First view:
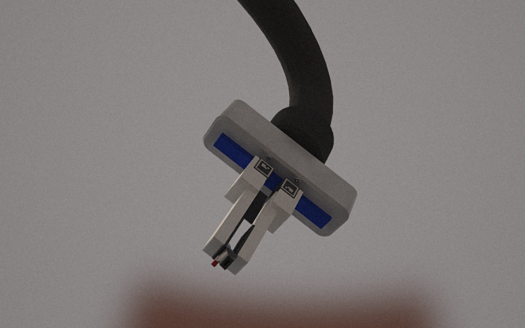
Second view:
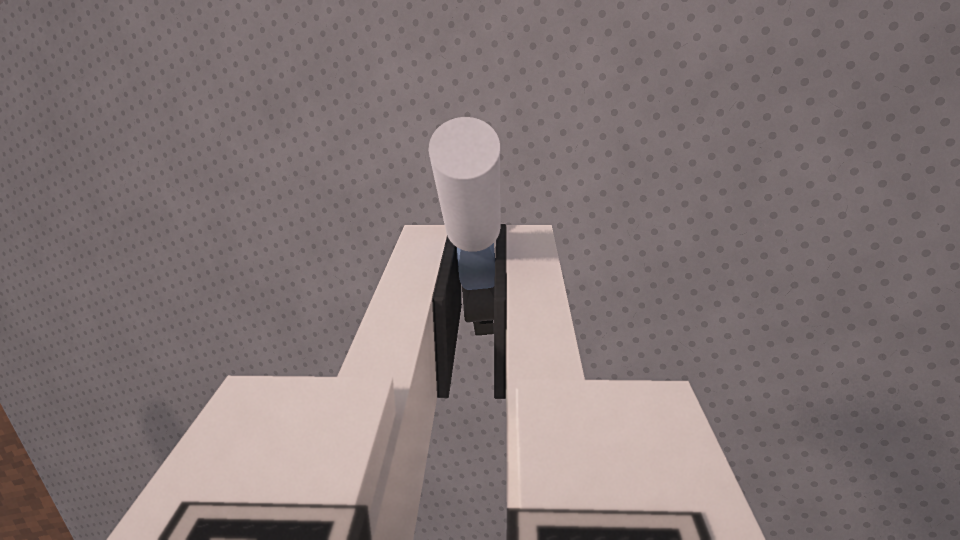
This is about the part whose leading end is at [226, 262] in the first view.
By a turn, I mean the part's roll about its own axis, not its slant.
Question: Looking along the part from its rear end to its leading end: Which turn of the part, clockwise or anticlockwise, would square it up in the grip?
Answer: clockwise
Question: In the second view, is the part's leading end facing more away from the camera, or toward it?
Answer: away
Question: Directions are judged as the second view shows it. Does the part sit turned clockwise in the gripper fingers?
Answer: no
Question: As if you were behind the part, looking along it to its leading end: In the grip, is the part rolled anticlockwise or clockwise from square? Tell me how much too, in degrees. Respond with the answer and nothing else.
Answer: 6° anticlockwise
